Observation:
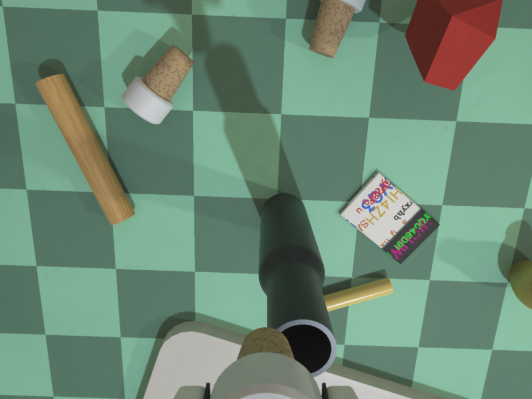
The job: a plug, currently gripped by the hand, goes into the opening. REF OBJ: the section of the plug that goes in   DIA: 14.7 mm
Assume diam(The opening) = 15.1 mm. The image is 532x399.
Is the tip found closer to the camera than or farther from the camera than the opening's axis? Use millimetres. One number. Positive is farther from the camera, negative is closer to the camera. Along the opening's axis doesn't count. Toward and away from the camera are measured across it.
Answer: -5.3
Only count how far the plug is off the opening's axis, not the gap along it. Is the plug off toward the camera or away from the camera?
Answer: toward the camera
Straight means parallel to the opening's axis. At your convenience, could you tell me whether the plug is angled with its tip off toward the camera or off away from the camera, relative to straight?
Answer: Away
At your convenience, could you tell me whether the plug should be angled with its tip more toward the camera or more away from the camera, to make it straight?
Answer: Toward
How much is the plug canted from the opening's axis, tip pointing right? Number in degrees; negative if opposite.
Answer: -1
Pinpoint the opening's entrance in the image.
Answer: [302, 350]
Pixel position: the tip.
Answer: [265, 351]
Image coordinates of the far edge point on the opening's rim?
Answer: [303, 374]
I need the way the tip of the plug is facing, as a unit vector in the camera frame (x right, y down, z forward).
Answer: [0.00, -0.08, 1.00]
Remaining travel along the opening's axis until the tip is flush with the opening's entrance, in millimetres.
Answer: 6.6 mm
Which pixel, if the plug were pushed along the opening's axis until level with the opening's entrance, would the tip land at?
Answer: [265, 334]
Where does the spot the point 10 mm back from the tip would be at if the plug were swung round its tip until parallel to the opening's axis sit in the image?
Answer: [265, 381]
